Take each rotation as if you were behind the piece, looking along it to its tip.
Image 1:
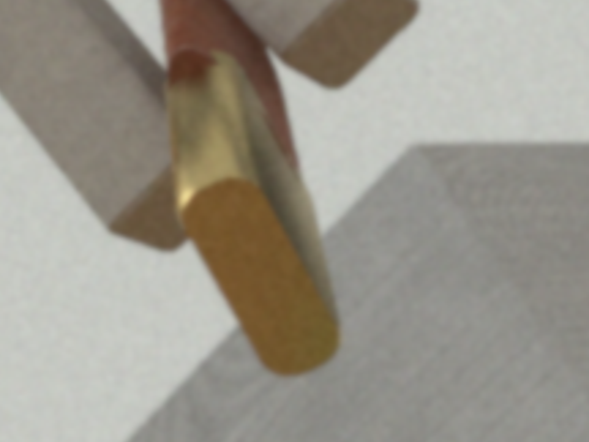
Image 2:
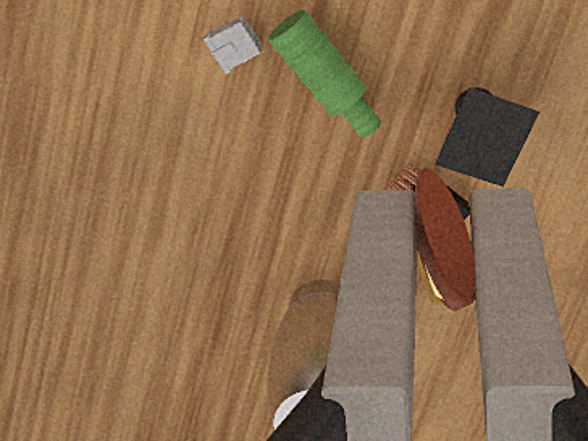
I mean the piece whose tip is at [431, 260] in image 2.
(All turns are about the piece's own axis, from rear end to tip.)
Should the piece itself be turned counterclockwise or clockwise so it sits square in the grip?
Clockwise

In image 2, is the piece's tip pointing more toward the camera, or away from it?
Away

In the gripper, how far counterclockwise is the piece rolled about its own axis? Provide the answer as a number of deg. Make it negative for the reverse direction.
+18
